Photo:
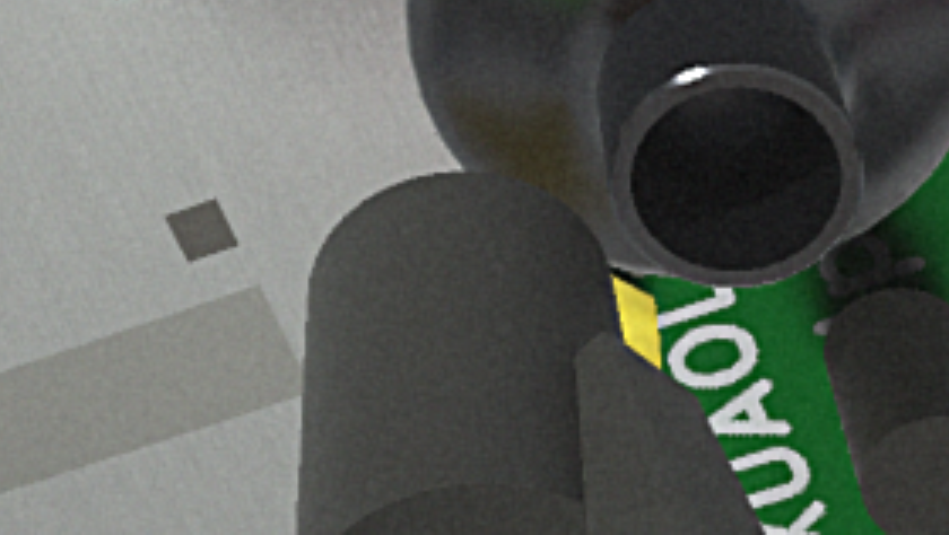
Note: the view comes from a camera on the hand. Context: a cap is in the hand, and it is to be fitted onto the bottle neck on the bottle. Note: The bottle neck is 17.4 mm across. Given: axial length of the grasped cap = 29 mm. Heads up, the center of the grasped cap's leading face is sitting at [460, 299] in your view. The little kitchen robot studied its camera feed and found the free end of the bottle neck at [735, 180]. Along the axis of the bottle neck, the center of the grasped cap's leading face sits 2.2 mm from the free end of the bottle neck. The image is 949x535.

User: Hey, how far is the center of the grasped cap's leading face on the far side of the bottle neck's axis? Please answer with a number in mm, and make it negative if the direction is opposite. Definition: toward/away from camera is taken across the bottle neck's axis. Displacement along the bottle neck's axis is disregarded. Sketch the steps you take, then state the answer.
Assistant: Leading end at [460, 299], bottle neck at [735, 180]
Gap along the axis ≈ 2.2 mm
Pushed straight on, it lands at [460, 280]
Its miss has a component of 79.6 px further from the camera
Scale that way ≈ 12.66 px/mm
Offset = 79.6 / 12.66 = 6.3 mm
Final answer: +6.3
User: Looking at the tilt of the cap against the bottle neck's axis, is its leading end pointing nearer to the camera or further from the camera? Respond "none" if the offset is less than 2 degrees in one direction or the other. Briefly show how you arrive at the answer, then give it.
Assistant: Leading end at [460, 299]
20 mm back along its center line: [475, 512]
If it were straight, that would be at [456, 495]
The difference has a component of 18.9 px further from the camera
At about 14.15 px/mm, that's 18.9 / 14.15 = 1.3 mm
Its rear end leans asin(1.3 / 20) = 4° that way, so its leading end points nearer to the camera
Final answer: Nearer
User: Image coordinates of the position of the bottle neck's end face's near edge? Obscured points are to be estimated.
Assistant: [726, 66]
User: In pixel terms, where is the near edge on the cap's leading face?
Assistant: [443, 169]
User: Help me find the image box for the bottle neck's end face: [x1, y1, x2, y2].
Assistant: [607, 66, 865, 290]
